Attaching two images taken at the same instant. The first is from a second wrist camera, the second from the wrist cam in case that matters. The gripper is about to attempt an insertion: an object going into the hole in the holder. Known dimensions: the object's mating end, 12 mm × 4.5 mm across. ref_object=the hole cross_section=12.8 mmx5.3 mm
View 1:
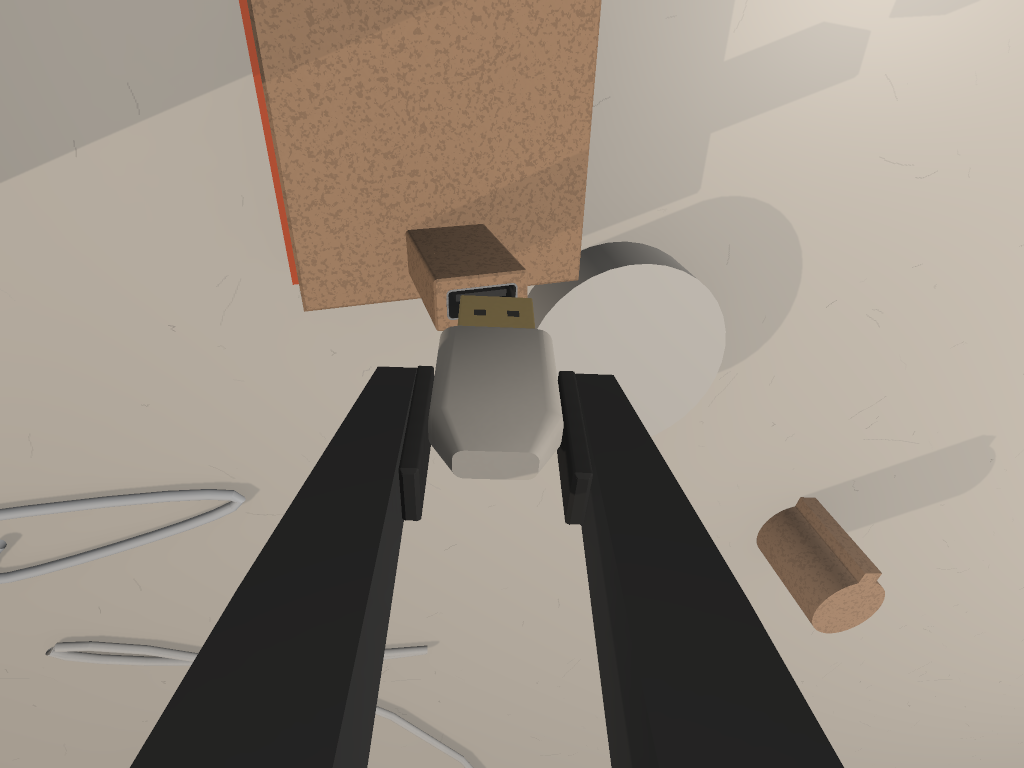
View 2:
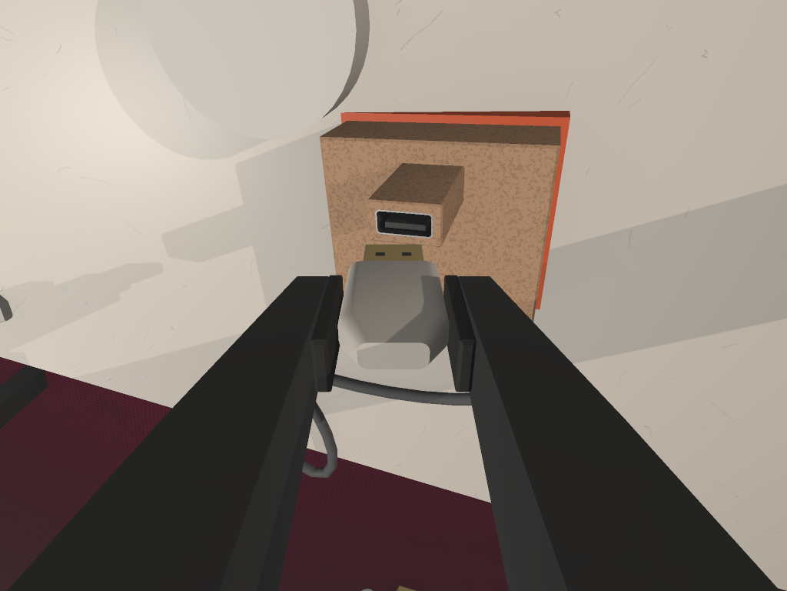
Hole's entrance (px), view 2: (403, 224)
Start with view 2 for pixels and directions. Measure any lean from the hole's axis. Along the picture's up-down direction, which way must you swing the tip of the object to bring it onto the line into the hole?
Upward
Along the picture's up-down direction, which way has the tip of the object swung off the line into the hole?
Downward
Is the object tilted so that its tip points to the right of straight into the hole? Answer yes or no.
no
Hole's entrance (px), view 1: (482, 301)
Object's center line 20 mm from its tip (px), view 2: (393, 297)
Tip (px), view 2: (393, 253)
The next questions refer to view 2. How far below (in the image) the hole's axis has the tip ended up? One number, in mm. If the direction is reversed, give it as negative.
2.9
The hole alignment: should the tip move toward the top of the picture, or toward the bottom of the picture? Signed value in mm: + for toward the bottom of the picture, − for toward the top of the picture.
-2.9
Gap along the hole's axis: 9.2 mm
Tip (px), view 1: (496, 307)
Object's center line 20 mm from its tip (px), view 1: (495, 377)
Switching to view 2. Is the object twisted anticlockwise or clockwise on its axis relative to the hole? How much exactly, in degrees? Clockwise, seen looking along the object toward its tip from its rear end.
2 degrees clockwise
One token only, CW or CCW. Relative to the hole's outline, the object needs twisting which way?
CCW
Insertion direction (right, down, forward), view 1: [-0.31, -0.51, 0.80]
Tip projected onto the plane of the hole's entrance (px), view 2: (405, 235)
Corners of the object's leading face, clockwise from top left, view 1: (460, 294), (532, 297), (530, 320), (460, 317)
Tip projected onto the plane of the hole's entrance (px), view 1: (481, 286)
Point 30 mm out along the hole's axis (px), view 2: (356, 292)
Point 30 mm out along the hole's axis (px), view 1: (540, 385)
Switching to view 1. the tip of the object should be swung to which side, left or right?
left
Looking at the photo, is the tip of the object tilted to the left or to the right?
To the right.
